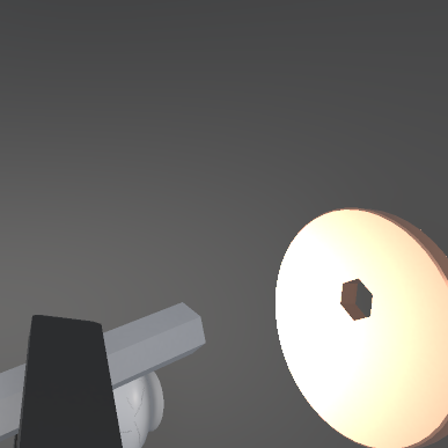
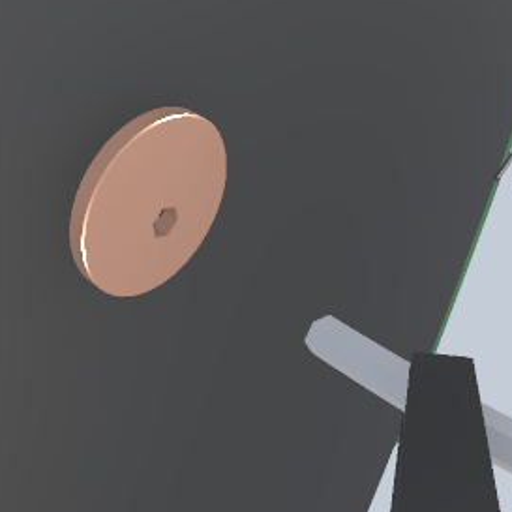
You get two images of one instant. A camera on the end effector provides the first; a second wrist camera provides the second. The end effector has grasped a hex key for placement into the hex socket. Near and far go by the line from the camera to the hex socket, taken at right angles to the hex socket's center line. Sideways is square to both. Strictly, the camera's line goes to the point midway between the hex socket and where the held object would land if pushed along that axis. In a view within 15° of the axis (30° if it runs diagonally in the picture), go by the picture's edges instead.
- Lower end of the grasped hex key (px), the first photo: (189, 326)
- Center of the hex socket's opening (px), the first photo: (356, 299)
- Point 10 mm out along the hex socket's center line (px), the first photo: (320, 299)
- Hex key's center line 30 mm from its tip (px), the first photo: (39, 390)
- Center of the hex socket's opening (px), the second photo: (165, 222)
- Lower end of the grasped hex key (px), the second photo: (318, 332)
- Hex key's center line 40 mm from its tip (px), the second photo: (503, 441)
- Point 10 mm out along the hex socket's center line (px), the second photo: (197, 243)
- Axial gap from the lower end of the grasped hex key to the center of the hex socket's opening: 44.6 mm
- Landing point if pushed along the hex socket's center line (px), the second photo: (148, 224)
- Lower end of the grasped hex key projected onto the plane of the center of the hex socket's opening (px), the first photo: (375, 322)

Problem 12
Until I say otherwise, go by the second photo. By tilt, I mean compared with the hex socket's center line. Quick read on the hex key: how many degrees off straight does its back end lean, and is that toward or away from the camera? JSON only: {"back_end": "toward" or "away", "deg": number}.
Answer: {"back_end": "toward", "deg": 15}

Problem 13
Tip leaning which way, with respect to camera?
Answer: Away from the camera.

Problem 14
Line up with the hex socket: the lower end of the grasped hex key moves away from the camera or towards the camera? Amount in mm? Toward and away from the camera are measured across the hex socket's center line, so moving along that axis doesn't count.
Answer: Away, 4.9 mm

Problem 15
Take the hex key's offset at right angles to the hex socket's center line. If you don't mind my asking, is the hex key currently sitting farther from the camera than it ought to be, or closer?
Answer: closer

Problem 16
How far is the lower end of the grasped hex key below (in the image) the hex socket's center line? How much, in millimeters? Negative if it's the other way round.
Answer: 2.6

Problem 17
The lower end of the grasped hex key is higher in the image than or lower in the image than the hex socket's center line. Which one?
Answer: Lower

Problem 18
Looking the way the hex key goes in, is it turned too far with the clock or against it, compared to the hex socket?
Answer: Against it

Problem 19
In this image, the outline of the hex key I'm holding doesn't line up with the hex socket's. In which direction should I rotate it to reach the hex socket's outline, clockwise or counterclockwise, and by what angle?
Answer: Clockwise, 14°.

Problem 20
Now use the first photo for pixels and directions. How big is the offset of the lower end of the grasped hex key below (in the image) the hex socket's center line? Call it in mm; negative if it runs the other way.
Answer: 4.2

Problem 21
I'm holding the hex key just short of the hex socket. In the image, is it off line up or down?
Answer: down
